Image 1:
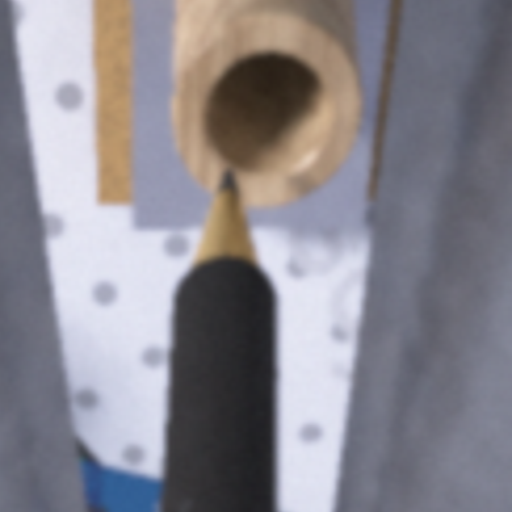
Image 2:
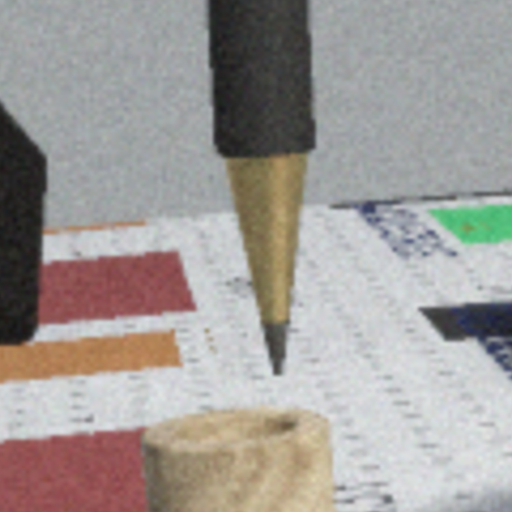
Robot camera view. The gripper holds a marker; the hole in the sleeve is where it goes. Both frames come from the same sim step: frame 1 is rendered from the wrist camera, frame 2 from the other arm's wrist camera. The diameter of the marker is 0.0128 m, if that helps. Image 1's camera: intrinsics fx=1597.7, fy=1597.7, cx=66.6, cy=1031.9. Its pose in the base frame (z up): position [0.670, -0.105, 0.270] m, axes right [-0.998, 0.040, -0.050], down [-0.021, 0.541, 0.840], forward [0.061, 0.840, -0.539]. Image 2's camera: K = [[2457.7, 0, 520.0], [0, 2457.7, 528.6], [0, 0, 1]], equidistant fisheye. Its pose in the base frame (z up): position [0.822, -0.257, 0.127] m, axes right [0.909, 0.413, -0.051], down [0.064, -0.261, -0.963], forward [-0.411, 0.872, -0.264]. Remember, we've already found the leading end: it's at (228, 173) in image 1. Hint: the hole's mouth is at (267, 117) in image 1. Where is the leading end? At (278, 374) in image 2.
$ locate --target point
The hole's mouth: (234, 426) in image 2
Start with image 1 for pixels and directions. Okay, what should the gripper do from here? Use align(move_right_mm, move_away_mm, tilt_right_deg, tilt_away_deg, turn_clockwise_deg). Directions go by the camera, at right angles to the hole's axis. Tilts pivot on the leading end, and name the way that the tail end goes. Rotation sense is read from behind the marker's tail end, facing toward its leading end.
align(5.1, -3.4, 1, 0, 0)
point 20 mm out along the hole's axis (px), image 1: (270, 204)
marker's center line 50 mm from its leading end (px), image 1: (221, 416)
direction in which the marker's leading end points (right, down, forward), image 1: [0.07, -0.84, 0.54]
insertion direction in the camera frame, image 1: [0.05, -0.84, 0.54]
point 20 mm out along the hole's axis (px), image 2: (222, 273)
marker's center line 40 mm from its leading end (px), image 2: (260, 63)
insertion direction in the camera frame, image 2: [0.05, 0.96, 0.26]
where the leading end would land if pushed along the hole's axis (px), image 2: (281, 421)
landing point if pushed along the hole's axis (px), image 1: (228, 147)

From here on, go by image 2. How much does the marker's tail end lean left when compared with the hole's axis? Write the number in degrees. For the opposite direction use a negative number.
-1

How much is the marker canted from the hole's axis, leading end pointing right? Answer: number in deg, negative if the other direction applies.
-1

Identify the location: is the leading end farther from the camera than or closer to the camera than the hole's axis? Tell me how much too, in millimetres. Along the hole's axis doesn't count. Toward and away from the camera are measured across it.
farther, 0.7 mm
